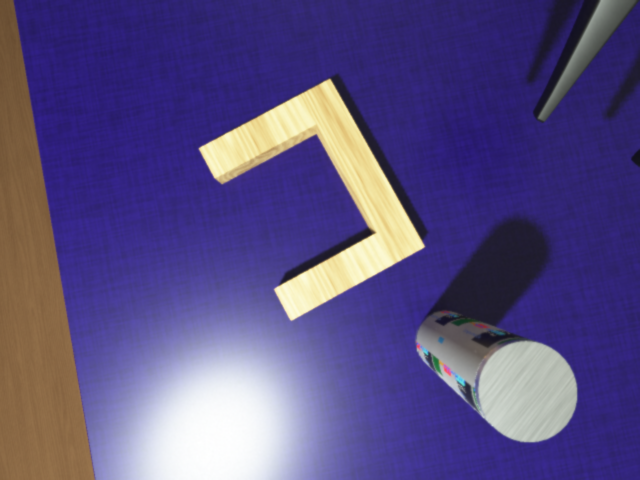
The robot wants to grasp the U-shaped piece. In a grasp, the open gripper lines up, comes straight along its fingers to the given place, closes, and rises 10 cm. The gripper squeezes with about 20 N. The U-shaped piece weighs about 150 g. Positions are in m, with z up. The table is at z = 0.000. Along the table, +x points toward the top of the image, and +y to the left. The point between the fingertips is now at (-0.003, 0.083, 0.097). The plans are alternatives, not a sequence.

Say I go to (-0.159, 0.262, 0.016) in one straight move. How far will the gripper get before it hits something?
About 0.211 m

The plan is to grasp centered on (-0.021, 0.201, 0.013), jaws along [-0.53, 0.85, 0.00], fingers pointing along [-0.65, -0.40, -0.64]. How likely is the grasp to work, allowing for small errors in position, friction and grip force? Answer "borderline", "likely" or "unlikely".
likely

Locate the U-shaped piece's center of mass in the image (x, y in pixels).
(325, 191)
